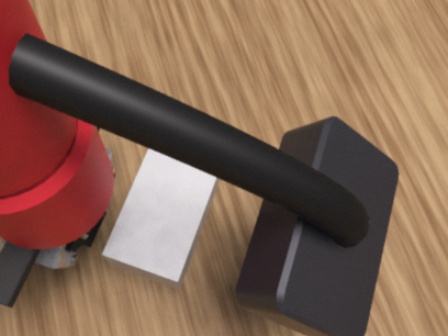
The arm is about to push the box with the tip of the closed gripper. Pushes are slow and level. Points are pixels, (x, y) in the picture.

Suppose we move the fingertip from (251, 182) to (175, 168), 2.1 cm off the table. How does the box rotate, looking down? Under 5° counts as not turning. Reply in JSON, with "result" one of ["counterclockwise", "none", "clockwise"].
{"result": "counterclockwise"}
